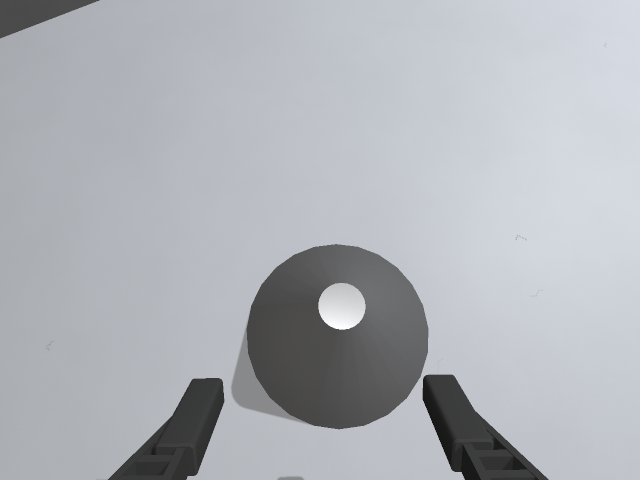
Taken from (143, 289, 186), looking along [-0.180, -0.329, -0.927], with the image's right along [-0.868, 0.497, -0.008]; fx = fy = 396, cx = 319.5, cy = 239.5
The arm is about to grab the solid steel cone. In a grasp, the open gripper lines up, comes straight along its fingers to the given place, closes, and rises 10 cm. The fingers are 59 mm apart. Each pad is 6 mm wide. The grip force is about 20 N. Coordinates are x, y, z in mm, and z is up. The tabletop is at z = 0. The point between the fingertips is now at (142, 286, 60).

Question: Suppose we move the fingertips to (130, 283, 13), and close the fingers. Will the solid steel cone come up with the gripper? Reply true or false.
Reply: false

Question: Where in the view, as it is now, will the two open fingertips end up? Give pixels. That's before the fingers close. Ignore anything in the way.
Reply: (272, 372) and (414, 369)
